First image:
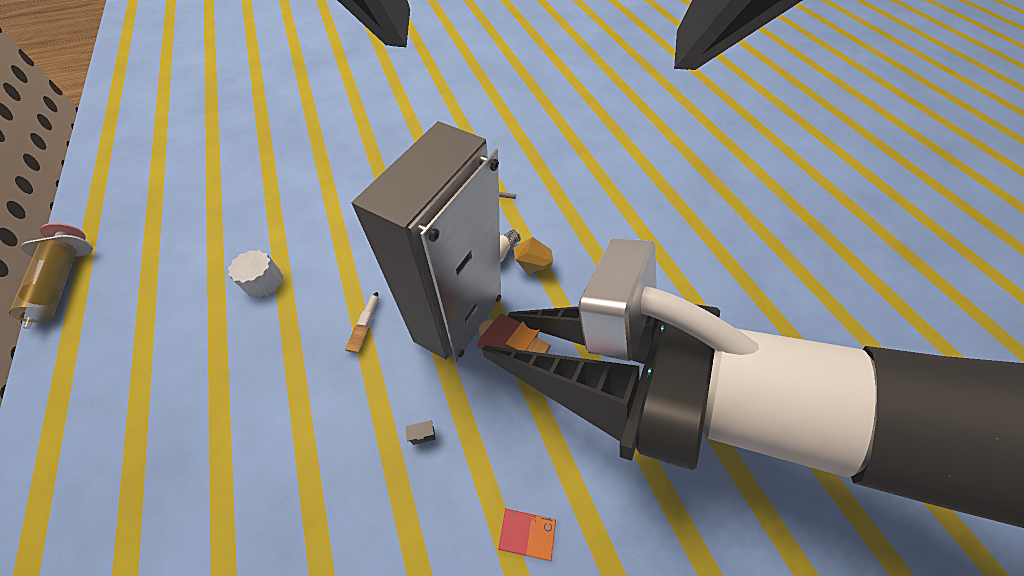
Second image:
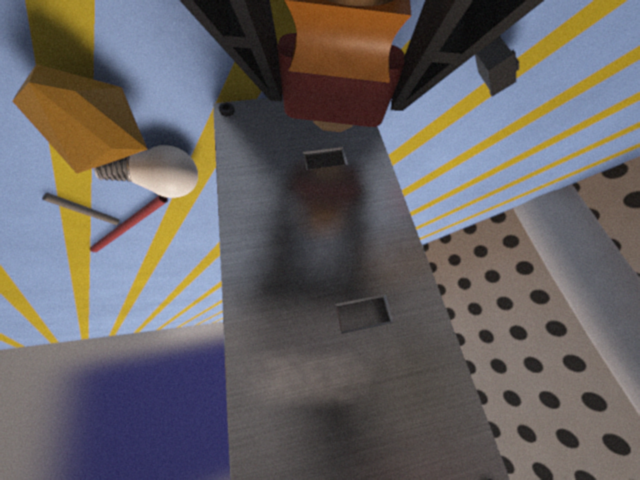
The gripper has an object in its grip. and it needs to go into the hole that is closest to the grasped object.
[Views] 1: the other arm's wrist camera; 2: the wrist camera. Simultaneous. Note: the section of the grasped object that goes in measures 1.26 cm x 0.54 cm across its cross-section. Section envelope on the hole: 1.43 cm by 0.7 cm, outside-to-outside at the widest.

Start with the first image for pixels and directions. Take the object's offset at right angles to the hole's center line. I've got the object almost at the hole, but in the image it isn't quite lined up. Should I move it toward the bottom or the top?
top

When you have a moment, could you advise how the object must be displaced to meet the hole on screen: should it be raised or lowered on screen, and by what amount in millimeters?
Raised, 4.3 mm

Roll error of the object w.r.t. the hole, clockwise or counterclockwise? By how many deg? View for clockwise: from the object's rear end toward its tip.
Clockwise, 16°

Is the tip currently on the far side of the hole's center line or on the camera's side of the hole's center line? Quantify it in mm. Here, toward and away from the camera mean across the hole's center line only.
Far side, 3.1 mm

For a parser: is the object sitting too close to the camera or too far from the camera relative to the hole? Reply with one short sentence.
It is too far from the camera.

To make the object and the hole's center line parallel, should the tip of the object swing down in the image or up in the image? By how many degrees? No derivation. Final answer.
Down, 1°
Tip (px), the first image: (481, 325)
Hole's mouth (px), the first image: (471, 312)
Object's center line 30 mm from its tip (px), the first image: (519, 346)
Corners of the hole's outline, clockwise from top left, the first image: (476, 302), (477, 307), (466, 323), (465, 318)
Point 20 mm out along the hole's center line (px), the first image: (497, 325)
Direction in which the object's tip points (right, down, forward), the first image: [-0.86, -0.44, 0.25]
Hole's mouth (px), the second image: (325, 158)
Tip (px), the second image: (332, 128)
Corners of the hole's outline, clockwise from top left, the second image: (304, 153), (341, 148), (346, 163), (307, 168)
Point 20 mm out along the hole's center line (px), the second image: (329, 111)
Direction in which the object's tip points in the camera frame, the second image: [-0.06, 0.38, 0.92]
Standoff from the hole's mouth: 9.0 mm
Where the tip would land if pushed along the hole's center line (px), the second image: (329, 147)
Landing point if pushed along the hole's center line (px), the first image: (469, 319)

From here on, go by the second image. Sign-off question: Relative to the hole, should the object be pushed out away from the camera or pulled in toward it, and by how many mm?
In toward the camera, 5.1 mm

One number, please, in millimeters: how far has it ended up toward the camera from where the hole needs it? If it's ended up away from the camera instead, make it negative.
-5.1 mm
